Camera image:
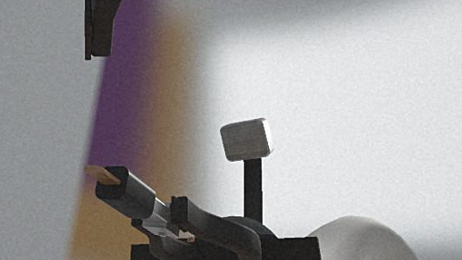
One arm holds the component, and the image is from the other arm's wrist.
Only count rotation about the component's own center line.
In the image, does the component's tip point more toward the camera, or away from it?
toward
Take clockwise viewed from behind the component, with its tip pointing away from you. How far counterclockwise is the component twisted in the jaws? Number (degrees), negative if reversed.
8
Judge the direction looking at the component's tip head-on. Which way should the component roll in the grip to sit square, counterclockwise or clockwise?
counterclockwise
